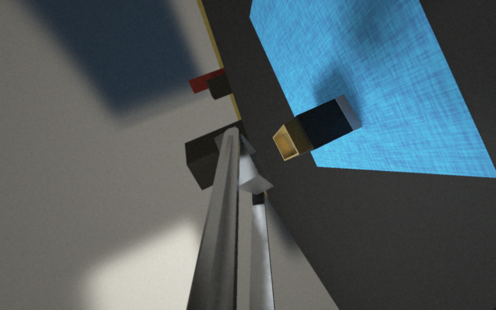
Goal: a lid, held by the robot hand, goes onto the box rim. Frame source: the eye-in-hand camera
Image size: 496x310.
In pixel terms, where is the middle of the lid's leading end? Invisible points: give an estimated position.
(257, 159)

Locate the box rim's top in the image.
(284, 144)

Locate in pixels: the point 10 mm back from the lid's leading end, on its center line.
(246, 166)

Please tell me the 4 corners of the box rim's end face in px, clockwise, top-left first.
(283, 124), (299, 154), (284, 161), (272, 137)

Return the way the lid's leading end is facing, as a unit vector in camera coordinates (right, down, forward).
[0.87, -0.49, -0.09]

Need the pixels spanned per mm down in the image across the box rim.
0.9

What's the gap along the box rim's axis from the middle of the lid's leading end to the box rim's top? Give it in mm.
43.1 mm

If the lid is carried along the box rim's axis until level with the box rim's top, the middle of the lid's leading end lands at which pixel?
(305, 137)

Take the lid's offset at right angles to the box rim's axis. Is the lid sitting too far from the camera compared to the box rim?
No

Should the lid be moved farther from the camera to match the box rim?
Yes

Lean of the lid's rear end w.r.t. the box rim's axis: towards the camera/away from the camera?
Away

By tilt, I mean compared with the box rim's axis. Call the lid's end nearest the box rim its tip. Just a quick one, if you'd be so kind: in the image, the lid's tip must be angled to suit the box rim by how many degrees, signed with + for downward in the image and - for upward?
+4°

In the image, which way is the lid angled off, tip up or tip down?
Tip up

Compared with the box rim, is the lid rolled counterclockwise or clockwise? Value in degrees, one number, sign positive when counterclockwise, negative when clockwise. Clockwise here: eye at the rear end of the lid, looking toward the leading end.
+16

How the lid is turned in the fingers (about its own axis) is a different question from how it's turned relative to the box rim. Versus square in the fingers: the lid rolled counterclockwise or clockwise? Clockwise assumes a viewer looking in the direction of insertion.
Clockwise
